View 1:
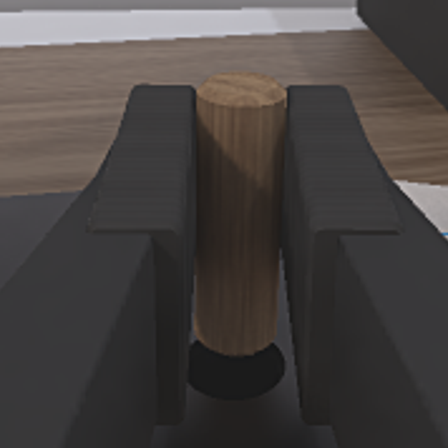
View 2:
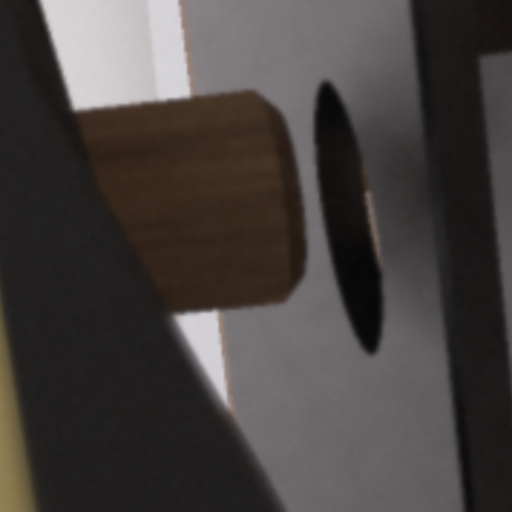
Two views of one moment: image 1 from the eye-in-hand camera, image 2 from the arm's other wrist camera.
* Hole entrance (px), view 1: (233, 363)
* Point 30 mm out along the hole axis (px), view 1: (235, 158)
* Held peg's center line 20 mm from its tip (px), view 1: (238, 202)
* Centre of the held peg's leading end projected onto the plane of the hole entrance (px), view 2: (333, 187)
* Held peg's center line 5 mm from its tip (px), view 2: (194, 203)
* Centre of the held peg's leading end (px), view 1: (235, 335)
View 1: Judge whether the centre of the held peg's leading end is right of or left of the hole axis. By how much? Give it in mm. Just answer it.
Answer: 0 mm
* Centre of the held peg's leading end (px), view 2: (288, 193)
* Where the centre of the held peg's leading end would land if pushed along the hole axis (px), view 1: (235, 350)
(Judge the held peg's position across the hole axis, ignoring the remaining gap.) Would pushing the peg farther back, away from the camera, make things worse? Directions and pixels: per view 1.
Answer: Yes
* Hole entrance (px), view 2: (346, 216)
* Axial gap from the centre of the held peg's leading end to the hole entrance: 2 mm
